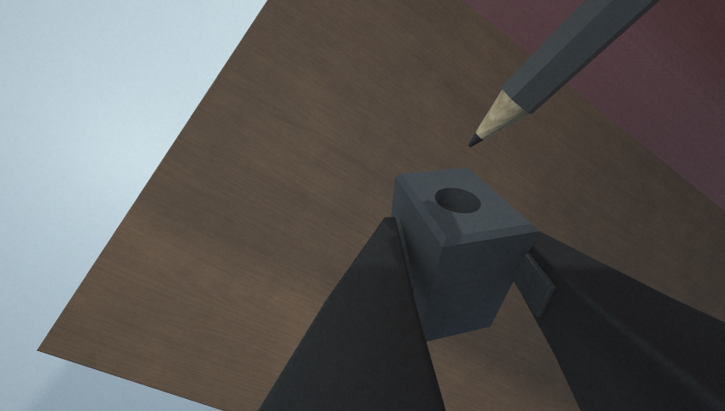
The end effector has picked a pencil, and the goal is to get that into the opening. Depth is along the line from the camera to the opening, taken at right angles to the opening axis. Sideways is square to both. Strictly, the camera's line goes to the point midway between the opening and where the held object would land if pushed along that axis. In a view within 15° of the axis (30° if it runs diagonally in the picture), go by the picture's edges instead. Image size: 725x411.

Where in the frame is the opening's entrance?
[457, 199]
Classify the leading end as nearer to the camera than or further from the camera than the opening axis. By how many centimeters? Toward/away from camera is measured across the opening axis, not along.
further, 0.3 cm
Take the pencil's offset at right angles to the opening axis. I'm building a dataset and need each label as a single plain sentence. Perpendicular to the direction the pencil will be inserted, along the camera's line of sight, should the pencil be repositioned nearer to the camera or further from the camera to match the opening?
It should be repositioned nearer to the camera.
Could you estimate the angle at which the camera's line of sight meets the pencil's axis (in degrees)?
75 degrees
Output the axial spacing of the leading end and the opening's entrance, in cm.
1.7 cm
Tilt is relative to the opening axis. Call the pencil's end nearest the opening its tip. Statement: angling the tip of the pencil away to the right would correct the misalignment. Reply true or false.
true
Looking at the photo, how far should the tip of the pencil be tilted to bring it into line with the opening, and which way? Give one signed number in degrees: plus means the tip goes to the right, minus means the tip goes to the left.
32°
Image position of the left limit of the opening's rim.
[435, 194]
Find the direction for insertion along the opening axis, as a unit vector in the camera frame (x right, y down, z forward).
[-0.02, 0.81, 0.58]
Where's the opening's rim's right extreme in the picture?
[480, 205]
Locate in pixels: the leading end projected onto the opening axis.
[470, 149]
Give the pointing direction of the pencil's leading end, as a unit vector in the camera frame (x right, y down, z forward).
[-0.52, 0.59, 0.61]
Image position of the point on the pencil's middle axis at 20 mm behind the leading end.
[531, 86]
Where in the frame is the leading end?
[469, 145]
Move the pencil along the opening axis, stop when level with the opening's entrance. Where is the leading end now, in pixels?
[456, 195]
